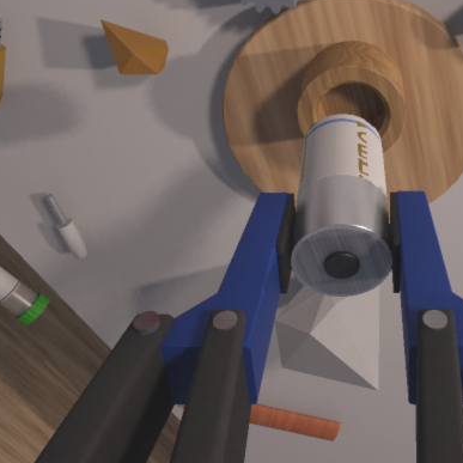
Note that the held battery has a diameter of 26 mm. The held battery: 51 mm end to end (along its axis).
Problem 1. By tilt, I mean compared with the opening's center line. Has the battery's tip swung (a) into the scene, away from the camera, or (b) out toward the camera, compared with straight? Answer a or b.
b
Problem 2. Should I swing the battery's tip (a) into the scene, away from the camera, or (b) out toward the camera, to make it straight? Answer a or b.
a
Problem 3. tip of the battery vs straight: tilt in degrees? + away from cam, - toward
-3°
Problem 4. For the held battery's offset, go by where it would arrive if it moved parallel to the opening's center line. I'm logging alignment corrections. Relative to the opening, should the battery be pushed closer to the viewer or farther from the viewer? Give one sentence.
It should be pushed farther from the viewer.
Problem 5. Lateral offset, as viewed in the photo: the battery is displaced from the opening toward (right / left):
Left
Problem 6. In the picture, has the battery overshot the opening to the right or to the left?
It has overshot to the left.
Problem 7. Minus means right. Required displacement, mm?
-2.4 mm
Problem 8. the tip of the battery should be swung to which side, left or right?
right
